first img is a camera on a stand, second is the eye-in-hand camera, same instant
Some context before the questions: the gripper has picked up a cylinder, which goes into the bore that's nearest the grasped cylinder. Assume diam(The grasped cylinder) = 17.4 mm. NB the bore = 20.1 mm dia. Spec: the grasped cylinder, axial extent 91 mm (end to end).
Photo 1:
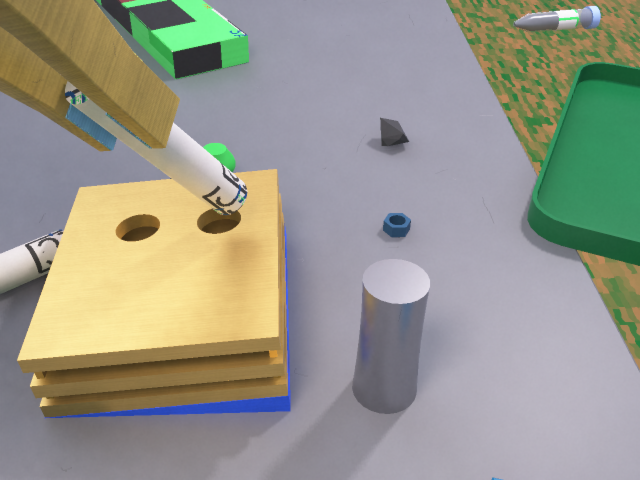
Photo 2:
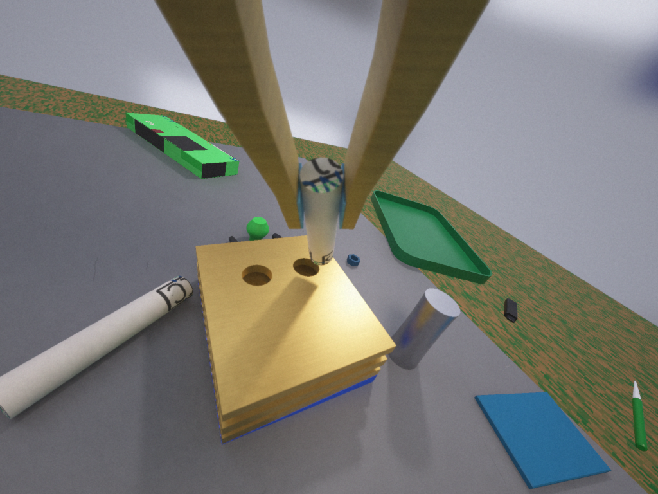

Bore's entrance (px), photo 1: (219, 220)
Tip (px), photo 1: (230, 196)
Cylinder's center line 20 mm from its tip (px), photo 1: (204, 176)
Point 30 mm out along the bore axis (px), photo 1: (207, 163)
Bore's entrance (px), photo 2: (306, 266)
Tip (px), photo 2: (321, 253)
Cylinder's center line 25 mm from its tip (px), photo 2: (321, 240)
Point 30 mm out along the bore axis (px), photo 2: (314, 234)
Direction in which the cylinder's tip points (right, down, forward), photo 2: [-0.01, 0.41, 0.91]
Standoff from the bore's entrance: 14.4 mm
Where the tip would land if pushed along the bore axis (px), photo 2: (317, 268)
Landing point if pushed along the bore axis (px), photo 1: (235, 223)
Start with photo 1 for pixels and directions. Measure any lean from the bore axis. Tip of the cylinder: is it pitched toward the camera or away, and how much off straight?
Away, 21°
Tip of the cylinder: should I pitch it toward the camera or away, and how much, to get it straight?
Toward, 21°
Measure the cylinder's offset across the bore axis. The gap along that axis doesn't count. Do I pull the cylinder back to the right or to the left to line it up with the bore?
left
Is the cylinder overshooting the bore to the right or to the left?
right
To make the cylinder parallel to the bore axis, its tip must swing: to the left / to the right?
Left
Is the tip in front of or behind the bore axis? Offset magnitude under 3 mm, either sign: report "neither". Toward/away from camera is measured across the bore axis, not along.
In front
